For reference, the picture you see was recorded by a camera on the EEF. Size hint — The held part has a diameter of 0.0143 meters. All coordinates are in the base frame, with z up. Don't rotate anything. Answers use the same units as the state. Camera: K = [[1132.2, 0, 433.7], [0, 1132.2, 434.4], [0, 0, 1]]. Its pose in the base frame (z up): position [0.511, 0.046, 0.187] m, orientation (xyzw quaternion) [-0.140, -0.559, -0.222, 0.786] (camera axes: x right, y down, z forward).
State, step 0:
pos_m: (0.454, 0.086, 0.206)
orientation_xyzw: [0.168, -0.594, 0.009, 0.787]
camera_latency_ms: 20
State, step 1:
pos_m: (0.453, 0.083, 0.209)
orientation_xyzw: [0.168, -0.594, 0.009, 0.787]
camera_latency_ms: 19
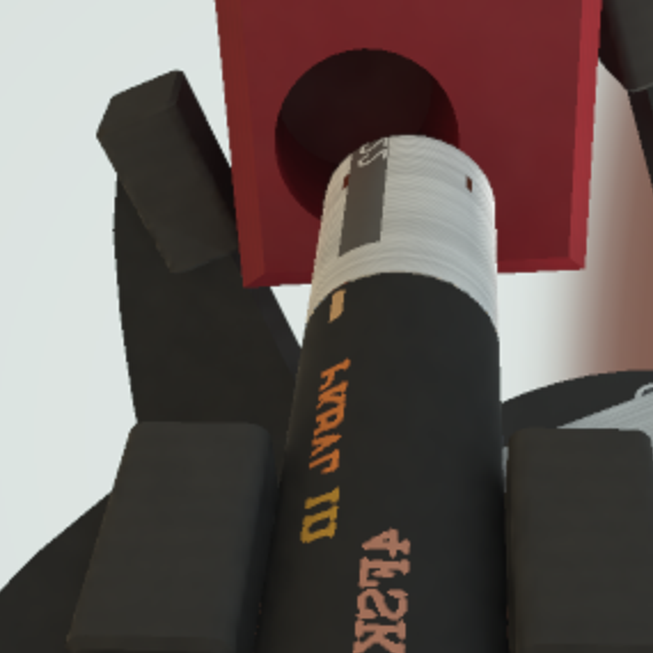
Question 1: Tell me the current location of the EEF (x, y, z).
(0.453, 0.083, 0.209)
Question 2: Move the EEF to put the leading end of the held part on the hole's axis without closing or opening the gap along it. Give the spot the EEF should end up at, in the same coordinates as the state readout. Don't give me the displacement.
(0.452, 0.081, 0.206)
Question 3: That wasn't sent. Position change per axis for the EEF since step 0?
(-0.001, -0.003, 0.003)
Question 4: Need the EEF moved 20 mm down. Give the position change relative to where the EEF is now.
(0.000, 0.000, -0.020)
